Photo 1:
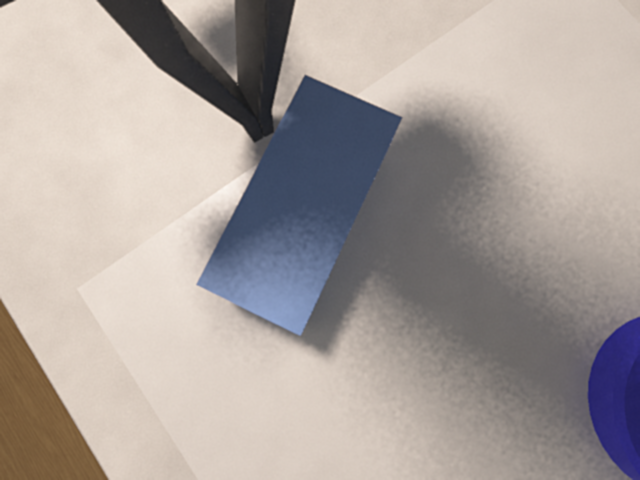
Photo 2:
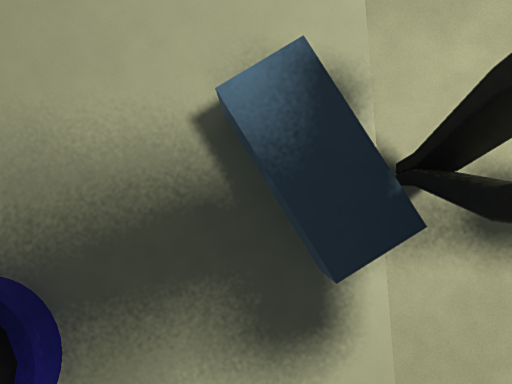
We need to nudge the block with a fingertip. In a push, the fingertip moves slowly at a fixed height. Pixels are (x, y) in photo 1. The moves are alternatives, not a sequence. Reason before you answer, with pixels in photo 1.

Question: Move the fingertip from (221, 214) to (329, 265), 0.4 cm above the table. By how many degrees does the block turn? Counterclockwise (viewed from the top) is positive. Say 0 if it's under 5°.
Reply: Center of mass: (304, 209)
Looking along the push, its line passes 1.8 cm right of the center of mass.
Pushing on the right turns it counterclockwise.
Answer: 53

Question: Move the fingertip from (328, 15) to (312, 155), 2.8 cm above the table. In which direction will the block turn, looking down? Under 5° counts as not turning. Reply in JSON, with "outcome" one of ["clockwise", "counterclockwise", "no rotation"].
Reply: Center of mass: (304, 209)
Looking along the push, its line passes 0.1 cm left of the center of mass.
That leaves almost no lever to turn it.
Answer: {"outcome": "no rotation"}

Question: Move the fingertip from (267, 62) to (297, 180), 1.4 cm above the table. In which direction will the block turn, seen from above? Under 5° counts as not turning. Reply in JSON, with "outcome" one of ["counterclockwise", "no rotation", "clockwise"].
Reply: Center of mass: (304, 209)
The line of the push goes through the center of mass.
The fingertip meets that side 50° from head-on, so it slides along it, and the force ends up left of the center of mass.
That turns it clockwise.
Answer: {"outcome": "clockwise"}
